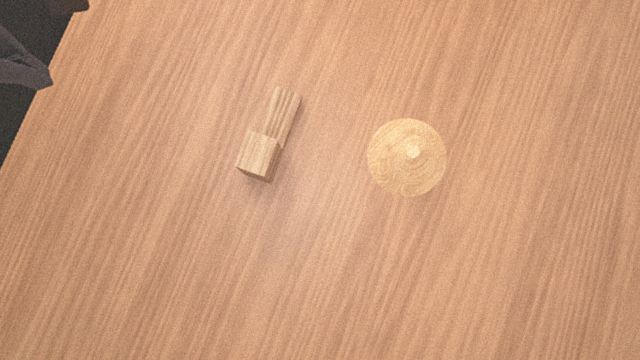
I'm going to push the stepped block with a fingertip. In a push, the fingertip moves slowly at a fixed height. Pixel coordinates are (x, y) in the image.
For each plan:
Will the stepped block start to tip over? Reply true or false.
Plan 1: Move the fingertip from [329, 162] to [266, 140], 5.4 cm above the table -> true
